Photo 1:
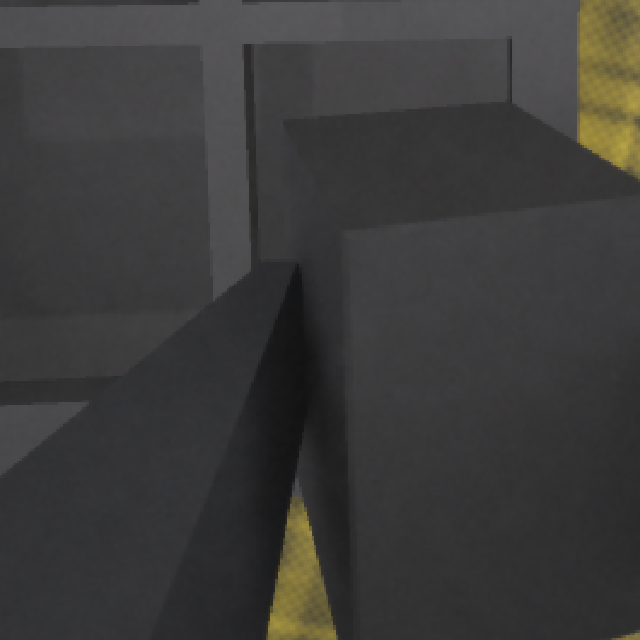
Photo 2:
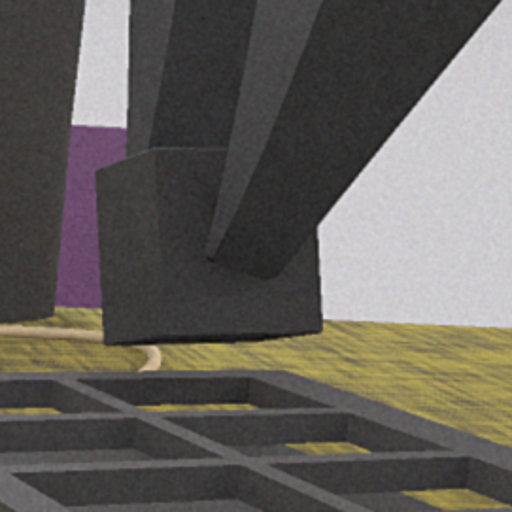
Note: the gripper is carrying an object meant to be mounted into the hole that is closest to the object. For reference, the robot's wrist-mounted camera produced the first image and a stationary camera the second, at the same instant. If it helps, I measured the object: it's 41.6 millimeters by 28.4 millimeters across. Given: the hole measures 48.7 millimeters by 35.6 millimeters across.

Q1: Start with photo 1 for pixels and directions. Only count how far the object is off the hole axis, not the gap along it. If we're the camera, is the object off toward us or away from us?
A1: away from us
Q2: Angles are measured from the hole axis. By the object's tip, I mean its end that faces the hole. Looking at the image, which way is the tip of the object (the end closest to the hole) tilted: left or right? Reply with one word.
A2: left
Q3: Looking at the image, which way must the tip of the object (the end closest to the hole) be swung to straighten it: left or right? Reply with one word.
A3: right
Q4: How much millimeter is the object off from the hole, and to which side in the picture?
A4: 3.1 mm to the right
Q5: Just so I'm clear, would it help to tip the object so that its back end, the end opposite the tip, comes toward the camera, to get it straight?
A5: No
